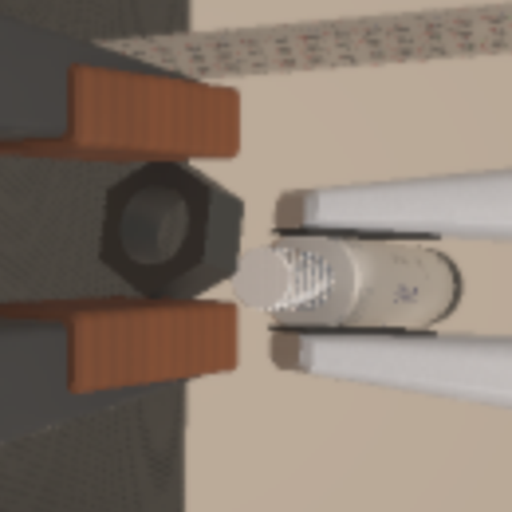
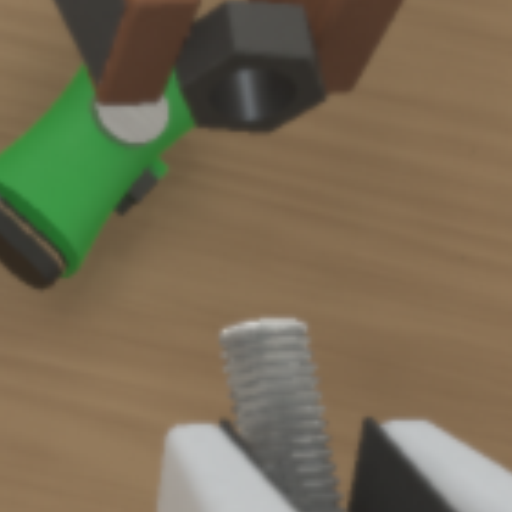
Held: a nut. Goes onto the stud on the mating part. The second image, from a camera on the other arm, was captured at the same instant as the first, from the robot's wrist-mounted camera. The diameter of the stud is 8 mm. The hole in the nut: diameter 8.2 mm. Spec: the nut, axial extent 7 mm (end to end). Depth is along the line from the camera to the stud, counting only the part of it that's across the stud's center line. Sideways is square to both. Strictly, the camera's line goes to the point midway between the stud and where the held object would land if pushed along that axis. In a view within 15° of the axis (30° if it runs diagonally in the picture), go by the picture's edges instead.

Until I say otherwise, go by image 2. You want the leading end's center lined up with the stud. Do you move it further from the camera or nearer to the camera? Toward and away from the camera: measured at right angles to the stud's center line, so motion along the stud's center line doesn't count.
Nearer
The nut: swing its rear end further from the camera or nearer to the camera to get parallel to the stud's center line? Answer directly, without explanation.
Nearer
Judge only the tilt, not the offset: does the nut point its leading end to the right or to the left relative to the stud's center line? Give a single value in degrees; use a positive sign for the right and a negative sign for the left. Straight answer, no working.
-2
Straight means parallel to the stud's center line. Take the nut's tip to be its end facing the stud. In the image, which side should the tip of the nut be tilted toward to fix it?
Right
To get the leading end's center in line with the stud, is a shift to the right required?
No
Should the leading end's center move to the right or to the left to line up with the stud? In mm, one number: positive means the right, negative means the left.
-3.5
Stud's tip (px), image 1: (260, 278)
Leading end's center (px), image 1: (190, 237)
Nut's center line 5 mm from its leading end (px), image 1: (163, 228)
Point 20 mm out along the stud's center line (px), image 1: (205, 275)
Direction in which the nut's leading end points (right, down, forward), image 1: [0.57, 0.16, 0.81]
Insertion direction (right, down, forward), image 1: [0.38, 0.01, 0.92]
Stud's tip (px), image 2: (261, 330)
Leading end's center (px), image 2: (252, 95)
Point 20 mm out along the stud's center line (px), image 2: (222, 133)
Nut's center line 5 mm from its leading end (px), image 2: (246, 57)
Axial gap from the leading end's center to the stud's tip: 24.3 mm
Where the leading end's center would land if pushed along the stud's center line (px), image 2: (302, 330)
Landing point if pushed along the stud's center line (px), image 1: (259, 246)
